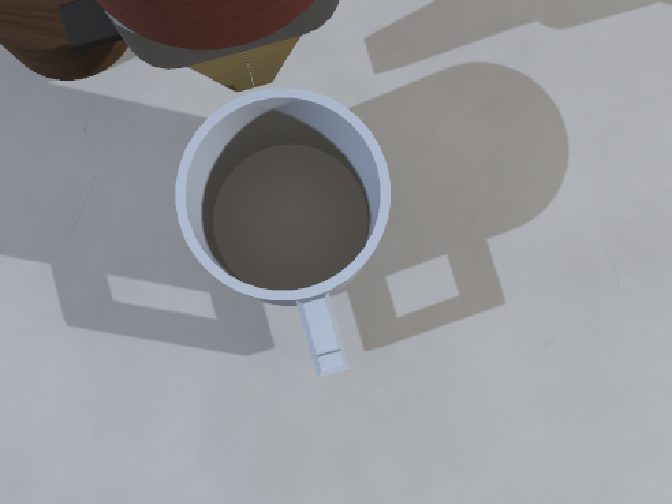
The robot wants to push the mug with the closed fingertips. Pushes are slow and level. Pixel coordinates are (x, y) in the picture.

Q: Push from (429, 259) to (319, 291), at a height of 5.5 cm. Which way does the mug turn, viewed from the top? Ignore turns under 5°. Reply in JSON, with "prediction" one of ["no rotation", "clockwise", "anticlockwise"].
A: {"prediction": "clockwise"}
